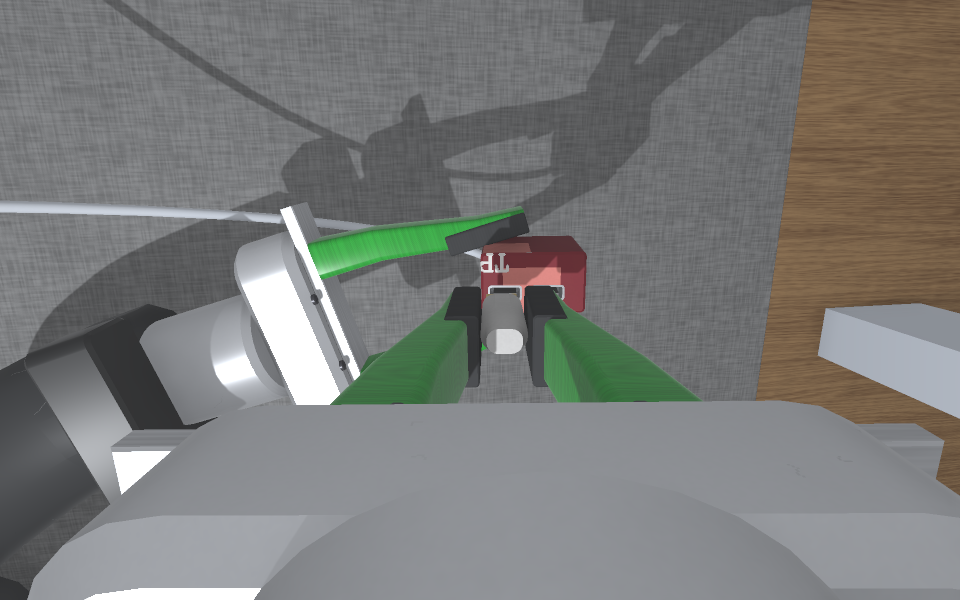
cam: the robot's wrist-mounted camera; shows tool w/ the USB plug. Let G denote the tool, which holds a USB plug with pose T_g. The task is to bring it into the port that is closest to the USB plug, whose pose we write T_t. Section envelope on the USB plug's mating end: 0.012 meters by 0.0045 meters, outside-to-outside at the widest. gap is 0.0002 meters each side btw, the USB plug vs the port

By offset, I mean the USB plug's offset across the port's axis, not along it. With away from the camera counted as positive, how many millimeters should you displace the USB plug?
0.8 mm
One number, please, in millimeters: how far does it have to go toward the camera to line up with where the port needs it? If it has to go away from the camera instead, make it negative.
-0.8 mm
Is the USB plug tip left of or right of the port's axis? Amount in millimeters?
left, 1.4 mm
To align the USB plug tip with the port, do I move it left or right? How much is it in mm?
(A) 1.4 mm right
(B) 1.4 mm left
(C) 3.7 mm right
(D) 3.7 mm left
A
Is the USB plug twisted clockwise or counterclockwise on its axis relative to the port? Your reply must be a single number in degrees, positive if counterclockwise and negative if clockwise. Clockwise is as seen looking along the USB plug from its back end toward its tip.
0.0
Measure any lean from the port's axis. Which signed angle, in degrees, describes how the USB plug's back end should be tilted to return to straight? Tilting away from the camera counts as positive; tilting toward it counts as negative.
+2.0°
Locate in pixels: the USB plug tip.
(501, 299)
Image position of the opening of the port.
(504, 293)
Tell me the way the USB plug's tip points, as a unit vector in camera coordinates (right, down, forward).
[0.02, -0.25, 0.97]
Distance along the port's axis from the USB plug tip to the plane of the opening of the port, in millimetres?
11.8 mm
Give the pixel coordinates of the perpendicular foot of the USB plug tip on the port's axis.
(504, 301)
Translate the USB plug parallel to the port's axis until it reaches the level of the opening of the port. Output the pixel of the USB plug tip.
(501, 291)
